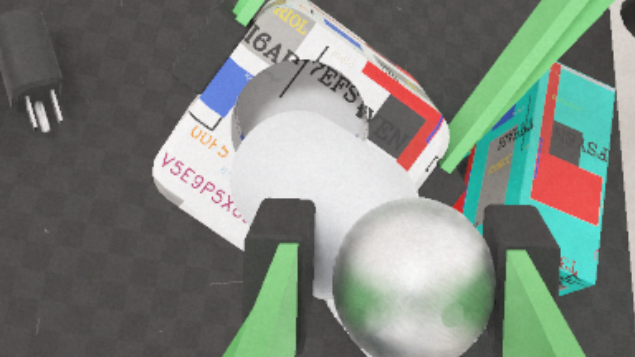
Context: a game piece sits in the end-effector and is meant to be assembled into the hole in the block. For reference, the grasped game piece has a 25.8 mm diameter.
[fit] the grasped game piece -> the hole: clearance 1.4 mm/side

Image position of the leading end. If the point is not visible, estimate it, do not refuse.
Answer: [292, 173]
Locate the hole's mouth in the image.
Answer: [299, 127]
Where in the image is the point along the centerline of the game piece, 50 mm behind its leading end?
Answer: [396, 265]
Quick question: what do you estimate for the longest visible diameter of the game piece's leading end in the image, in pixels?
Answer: 126 px
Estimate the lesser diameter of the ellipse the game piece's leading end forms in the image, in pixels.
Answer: 112 px
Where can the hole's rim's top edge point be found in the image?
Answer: [299, 59]
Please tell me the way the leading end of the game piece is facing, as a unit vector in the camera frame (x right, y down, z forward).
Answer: [-0.40, -0.09, 0.91]
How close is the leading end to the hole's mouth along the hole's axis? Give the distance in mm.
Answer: Hard to tell from nearly end-on: about 0 to 16 mm. A look from the side would help.
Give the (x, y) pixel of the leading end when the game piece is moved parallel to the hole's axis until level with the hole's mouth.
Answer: [292, 164]
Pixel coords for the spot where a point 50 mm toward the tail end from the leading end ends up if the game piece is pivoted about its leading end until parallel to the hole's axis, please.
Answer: [287, 271]
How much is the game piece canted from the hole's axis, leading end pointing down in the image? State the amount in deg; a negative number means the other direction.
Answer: -1.0
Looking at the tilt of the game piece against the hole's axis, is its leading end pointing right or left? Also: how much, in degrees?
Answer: left, 18.6°
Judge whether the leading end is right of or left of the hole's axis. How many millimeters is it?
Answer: left, 1.5 mm
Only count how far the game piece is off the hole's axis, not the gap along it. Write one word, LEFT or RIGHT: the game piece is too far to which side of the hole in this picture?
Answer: LEFT
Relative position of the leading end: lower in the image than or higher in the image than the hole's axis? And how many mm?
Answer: lower, 7.8 mm
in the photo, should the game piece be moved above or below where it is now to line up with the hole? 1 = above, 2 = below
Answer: 1
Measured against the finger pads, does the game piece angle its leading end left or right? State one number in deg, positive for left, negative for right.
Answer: 23.6
